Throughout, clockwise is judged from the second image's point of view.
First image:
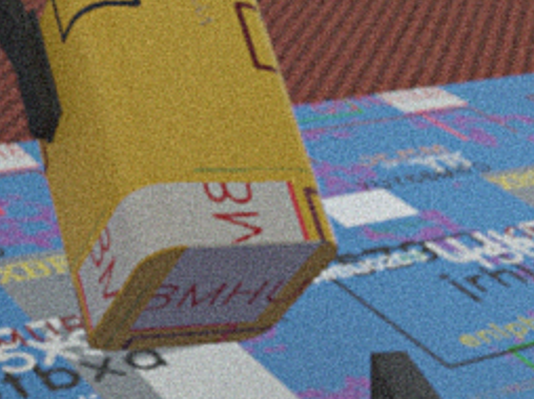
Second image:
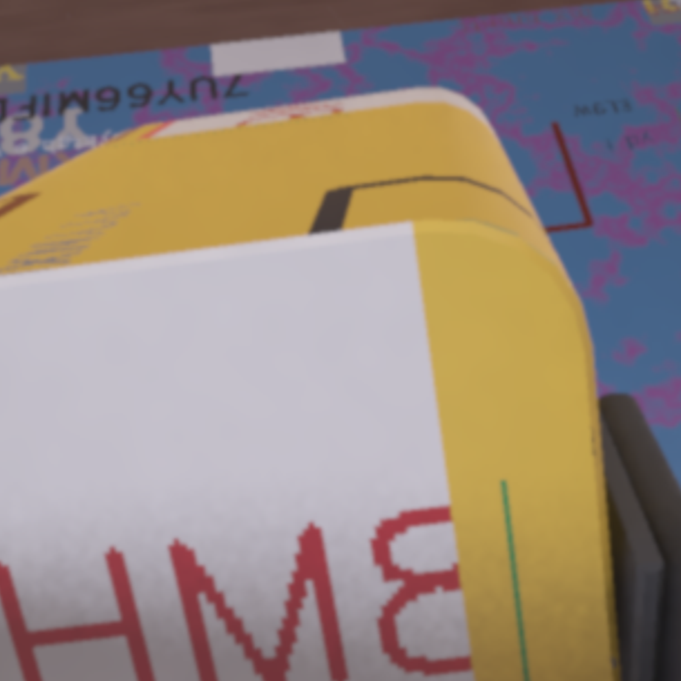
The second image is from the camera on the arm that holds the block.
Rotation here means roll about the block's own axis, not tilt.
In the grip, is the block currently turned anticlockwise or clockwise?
Anticlockwise
